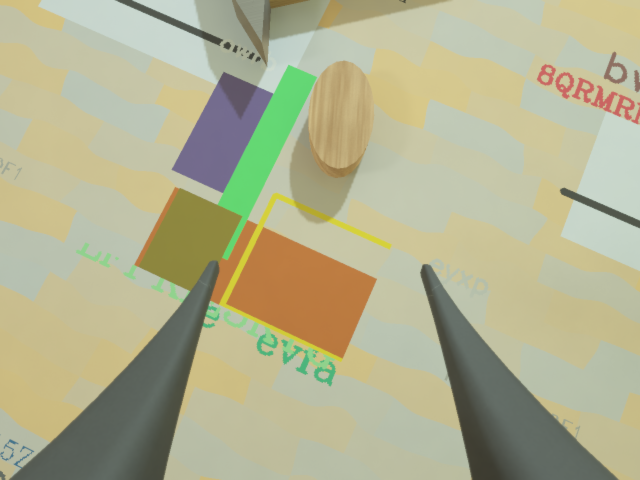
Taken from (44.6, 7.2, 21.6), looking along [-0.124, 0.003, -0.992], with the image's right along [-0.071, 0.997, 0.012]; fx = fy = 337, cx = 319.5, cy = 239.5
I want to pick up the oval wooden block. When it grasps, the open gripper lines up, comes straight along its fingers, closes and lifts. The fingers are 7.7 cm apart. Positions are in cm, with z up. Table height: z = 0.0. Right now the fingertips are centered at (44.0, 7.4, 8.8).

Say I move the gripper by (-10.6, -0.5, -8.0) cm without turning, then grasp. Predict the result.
It's held firmly, and lifts cleanly.

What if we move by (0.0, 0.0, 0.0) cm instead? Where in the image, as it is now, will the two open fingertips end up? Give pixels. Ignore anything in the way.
(217, 265) and (420, 268)

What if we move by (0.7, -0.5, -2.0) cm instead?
(219, 282) and (396, 285)

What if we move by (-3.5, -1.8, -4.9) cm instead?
(218, 201) and (361, 204)

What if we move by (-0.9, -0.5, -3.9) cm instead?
(233, 249) and (388, 252)
